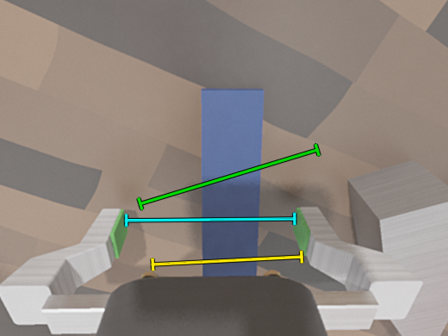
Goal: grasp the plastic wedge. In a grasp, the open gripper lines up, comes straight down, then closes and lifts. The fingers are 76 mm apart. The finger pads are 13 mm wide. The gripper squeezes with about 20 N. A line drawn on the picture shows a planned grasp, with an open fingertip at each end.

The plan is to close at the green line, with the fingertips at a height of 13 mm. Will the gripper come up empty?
Yes
